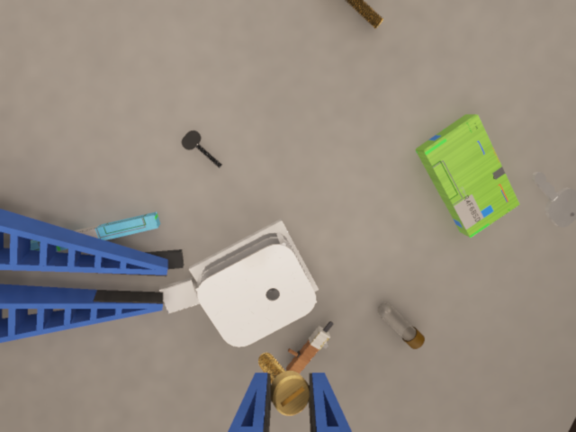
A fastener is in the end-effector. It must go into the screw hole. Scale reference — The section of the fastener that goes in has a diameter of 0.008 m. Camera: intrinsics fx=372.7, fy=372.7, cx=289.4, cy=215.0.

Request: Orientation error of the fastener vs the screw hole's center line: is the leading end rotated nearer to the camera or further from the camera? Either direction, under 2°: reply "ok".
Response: further

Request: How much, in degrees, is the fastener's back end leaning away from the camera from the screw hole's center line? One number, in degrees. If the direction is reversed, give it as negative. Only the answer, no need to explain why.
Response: -15.6

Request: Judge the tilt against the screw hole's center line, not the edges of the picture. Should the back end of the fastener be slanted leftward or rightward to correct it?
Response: It should be slanted leftward.

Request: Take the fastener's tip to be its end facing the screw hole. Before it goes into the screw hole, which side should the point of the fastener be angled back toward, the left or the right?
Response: It should be angled back toward the right.

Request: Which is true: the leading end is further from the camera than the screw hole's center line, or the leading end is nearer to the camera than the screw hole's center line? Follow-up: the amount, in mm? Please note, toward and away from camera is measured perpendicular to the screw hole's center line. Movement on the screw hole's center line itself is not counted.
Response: nearer, 1 mm

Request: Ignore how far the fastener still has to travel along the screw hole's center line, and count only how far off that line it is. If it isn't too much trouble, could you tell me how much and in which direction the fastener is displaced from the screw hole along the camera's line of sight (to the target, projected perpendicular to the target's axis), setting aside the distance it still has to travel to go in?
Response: 1 mm toward the camera
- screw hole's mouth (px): (272, 294)
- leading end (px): (265, 360)
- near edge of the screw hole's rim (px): (271, 288)
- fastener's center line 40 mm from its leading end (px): (291, 394)
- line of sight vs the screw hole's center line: 27.8°
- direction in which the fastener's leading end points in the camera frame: [-0.31, 0.04, 0.95]
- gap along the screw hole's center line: 68 mm
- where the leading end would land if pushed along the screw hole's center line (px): (257, 295)
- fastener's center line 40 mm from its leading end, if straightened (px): (273, 425)
